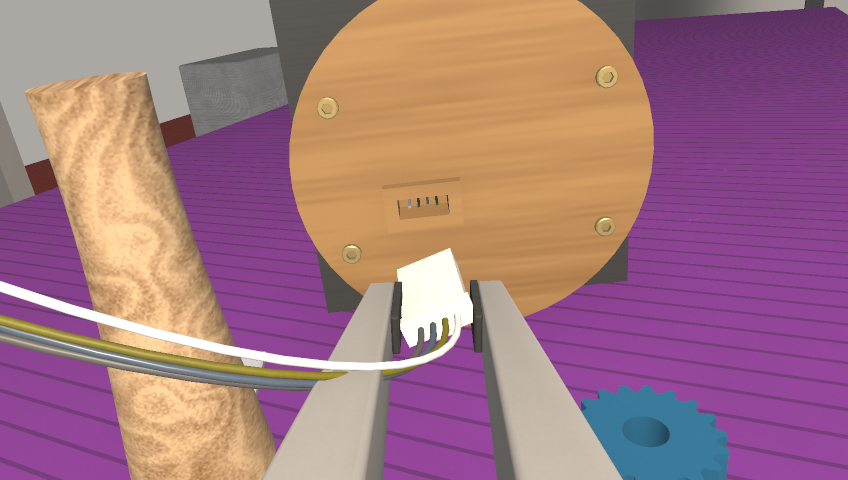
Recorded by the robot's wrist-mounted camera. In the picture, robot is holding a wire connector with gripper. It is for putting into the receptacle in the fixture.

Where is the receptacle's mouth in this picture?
(423, 207)

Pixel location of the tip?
(427, 267)

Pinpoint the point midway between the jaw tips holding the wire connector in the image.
(436, 297)

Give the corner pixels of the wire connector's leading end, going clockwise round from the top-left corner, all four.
(396, 269), (449, 247), (457, 265), (405, 287)

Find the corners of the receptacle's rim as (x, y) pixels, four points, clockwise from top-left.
(397, 200), (447, 194), (449, 214), (399, 219)

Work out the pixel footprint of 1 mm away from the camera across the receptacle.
3.5

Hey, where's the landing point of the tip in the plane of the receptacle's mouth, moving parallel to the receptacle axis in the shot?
(423, 221)

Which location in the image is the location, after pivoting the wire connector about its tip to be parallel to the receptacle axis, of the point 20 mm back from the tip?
(431, 310)

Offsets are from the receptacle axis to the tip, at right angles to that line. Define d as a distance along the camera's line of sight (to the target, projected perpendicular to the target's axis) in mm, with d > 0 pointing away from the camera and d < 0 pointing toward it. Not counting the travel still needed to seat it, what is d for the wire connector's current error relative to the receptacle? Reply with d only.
4.0

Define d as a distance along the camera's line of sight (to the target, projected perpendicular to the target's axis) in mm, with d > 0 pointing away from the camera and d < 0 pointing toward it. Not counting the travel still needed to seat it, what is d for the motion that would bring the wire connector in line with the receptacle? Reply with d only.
-4.0

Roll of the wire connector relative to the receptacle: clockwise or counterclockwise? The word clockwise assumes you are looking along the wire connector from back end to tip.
Counterclockwise

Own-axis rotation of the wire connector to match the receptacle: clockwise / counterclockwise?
Clockwise

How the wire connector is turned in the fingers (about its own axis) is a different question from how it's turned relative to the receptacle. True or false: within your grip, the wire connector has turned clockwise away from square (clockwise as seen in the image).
False

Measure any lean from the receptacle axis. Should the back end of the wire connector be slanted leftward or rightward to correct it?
It should be slanted leftward.

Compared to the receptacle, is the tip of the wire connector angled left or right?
Left.
